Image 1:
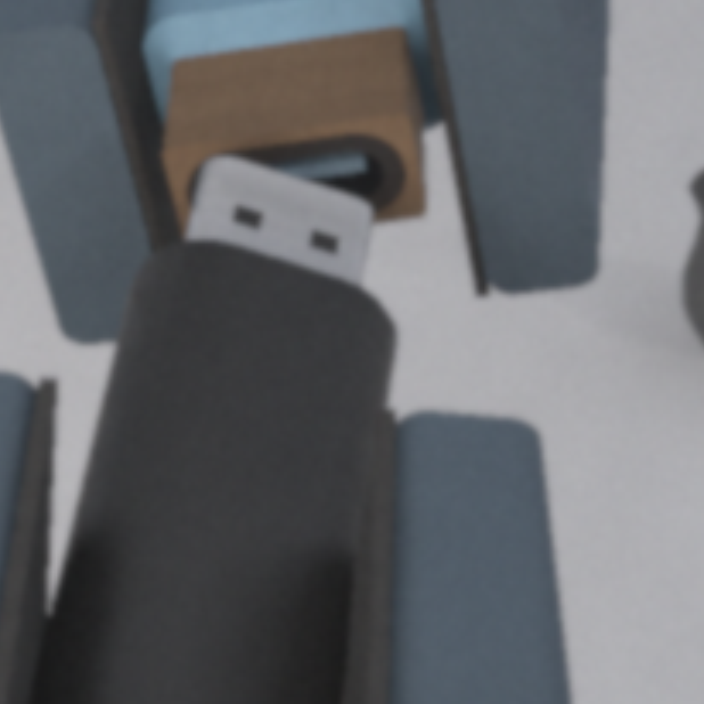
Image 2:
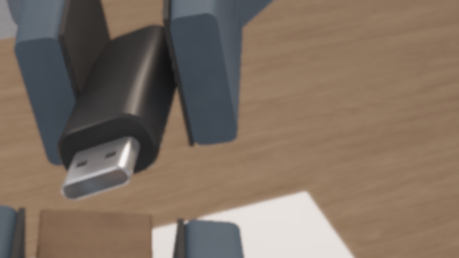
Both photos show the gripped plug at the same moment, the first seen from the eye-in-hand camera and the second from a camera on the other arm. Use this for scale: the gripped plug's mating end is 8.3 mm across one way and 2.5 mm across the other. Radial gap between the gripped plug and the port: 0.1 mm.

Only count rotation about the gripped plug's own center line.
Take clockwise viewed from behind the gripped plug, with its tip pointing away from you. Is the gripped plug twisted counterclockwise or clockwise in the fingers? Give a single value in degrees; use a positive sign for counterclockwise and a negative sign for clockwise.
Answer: -14
